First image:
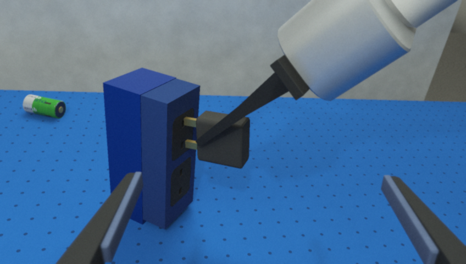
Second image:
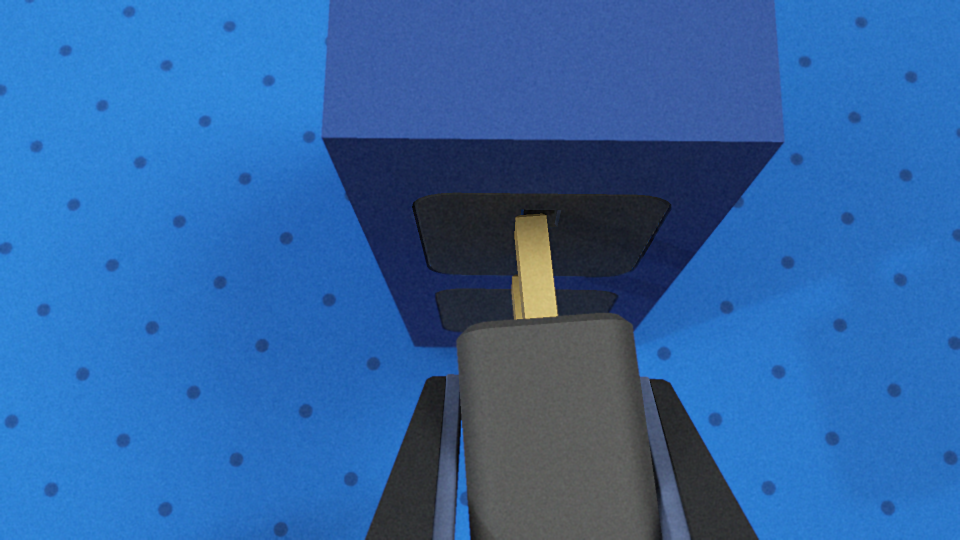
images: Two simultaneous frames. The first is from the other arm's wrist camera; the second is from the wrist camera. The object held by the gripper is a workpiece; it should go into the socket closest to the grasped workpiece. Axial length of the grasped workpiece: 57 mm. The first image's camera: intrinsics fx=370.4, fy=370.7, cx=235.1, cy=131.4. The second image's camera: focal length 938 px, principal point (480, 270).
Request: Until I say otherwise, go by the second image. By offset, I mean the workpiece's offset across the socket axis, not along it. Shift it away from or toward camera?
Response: Away
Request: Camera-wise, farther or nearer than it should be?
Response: Nearer
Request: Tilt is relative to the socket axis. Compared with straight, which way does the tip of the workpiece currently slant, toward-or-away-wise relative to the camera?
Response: Away from the camera
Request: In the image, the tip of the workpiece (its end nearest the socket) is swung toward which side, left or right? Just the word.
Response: left
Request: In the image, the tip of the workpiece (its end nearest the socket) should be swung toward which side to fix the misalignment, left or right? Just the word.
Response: right
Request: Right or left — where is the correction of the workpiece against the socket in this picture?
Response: Right
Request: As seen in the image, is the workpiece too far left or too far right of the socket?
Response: Too far left
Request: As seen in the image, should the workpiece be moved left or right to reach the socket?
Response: Right
